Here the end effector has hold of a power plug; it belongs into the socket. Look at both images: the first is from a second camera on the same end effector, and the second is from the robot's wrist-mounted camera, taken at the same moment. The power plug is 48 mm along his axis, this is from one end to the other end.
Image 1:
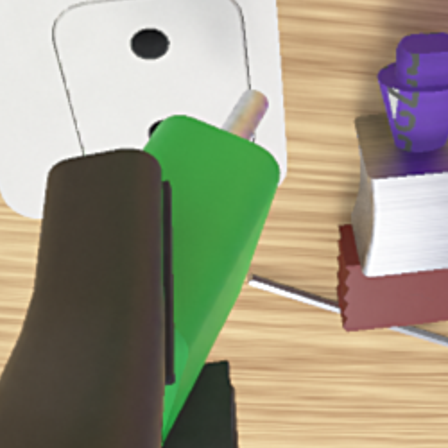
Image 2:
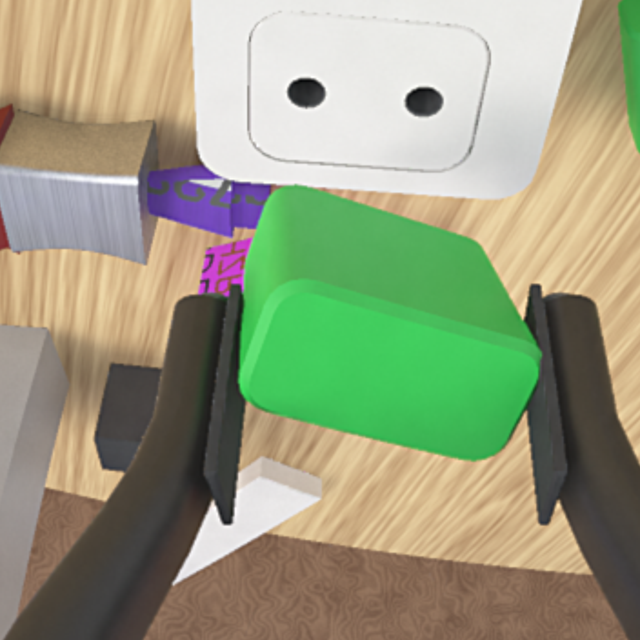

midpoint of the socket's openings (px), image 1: [158, 90]
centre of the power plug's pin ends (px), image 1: [242, 146]
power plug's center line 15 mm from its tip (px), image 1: [205, 210]
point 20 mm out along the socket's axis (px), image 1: [158, 173]
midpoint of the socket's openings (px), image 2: [365, 97]
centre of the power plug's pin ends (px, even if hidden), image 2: [356, 223]
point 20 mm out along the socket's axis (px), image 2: [362, 181]
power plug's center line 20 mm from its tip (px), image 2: [370, 277]
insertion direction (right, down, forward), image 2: [0.00, -0.69, 0.73]
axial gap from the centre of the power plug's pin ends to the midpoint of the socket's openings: 16.0 mm
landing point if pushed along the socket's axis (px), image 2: [358, 157]
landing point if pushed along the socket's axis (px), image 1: [235, 81]

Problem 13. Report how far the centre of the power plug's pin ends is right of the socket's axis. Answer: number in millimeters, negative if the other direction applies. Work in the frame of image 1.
12.8

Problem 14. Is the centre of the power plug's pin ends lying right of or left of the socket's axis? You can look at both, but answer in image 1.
right

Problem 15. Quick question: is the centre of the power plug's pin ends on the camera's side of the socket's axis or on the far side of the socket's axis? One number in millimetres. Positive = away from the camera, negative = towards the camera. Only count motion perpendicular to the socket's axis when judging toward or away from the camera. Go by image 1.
-0.8

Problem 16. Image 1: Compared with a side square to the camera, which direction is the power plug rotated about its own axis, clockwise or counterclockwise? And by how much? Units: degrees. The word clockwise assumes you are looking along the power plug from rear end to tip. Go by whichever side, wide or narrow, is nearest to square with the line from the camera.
10° counterclockwise

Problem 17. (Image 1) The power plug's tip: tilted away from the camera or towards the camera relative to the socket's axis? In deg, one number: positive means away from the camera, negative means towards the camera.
3

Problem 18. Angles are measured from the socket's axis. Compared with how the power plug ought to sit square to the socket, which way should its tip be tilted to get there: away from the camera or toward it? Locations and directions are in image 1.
Toward it

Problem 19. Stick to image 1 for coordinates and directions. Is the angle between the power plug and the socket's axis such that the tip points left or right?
right

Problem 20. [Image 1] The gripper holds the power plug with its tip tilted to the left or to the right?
The tip is tilted to the right.

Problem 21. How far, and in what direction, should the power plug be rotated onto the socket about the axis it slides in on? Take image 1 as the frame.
17 degrees counterclockwise

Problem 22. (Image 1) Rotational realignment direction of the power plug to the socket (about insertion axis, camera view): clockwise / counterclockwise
counterclockwise

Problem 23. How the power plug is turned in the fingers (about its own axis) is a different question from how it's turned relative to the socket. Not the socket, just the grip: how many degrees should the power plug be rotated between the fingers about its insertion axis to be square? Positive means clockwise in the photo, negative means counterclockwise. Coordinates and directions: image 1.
-21°

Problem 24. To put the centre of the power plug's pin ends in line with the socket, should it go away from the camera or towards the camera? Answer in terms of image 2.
towards
